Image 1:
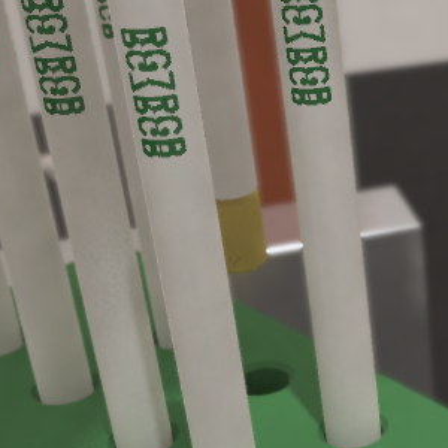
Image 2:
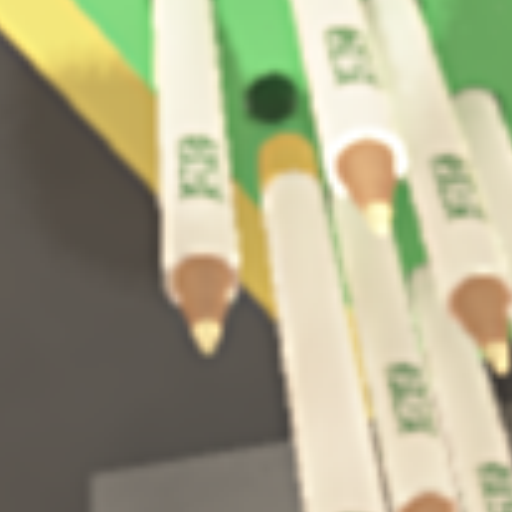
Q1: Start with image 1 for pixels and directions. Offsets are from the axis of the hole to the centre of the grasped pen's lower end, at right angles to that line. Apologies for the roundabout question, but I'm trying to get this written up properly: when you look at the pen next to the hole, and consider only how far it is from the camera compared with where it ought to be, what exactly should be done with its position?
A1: Move it farther from the camera
